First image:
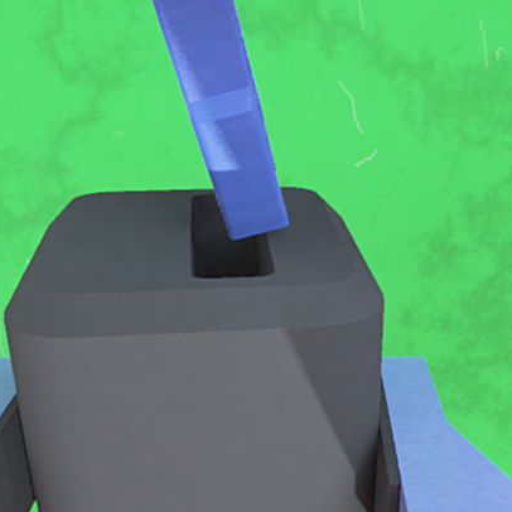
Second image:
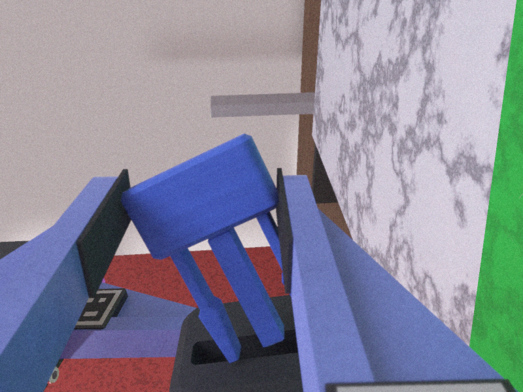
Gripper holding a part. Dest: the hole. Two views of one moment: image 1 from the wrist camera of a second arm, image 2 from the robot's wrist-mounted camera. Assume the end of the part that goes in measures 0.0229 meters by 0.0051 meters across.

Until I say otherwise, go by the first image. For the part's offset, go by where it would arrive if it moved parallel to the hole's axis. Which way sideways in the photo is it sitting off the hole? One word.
right
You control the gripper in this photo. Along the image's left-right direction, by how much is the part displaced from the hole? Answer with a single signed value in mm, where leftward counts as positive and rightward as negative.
-2 mm
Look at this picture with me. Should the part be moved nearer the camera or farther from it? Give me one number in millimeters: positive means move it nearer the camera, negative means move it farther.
+6 mm
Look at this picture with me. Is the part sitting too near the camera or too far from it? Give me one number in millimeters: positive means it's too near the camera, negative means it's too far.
-6 mm
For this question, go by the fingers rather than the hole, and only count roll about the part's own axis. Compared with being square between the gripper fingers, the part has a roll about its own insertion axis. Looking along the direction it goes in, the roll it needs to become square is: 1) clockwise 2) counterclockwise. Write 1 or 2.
2
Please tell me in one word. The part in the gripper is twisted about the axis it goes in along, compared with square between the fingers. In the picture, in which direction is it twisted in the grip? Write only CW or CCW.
CW
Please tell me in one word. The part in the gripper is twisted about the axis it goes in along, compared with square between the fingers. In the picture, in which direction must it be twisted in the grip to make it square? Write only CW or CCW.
CCW
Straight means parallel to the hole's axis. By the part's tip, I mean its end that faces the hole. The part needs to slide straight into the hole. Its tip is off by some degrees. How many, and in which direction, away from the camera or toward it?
19 degrees, away from the camera.
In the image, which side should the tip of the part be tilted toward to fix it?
Left
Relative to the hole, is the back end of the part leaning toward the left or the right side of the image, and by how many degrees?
Toward the left side, 13 degrees
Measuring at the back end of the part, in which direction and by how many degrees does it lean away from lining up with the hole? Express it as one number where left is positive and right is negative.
+13°
